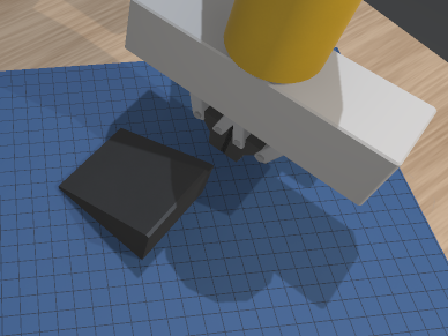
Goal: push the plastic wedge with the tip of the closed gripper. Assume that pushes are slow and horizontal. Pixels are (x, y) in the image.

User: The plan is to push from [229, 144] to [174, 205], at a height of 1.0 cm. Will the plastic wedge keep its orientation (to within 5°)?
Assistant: No
